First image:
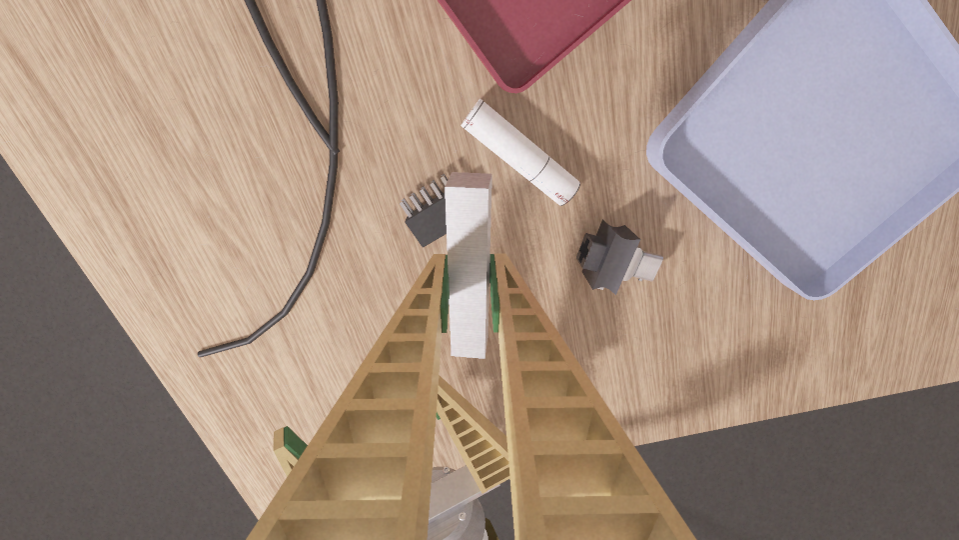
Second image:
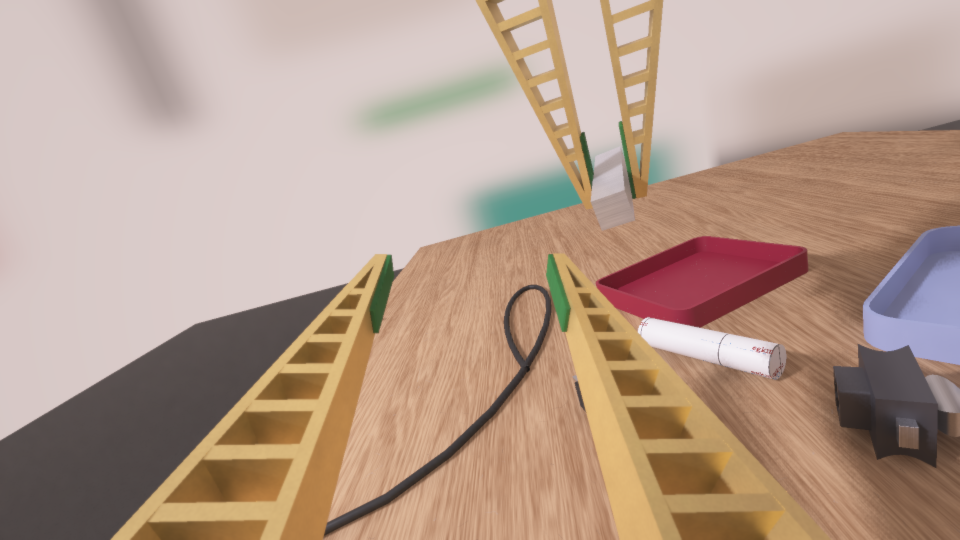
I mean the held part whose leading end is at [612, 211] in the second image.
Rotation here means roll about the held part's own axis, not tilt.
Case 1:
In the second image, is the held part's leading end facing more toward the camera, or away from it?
toward
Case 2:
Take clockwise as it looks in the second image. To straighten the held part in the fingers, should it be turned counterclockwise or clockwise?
clockwise
